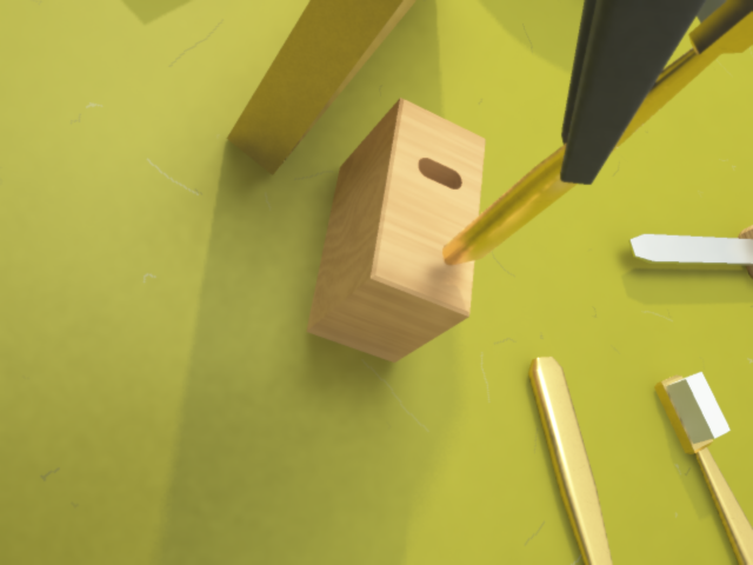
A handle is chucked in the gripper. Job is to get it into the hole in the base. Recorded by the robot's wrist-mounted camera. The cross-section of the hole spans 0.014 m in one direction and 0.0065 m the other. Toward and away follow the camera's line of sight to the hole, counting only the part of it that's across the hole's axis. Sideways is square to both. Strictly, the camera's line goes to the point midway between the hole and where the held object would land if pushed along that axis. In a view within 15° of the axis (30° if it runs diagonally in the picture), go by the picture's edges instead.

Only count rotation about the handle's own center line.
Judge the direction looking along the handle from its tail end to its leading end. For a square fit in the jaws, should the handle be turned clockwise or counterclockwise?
Clockwise

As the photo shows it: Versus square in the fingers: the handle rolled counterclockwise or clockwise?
Counterclockwise

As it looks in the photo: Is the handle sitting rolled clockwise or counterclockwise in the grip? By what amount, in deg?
Counterclockwise, 31.0°

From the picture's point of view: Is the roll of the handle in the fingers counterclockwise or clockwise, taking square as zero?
Counterclockwise
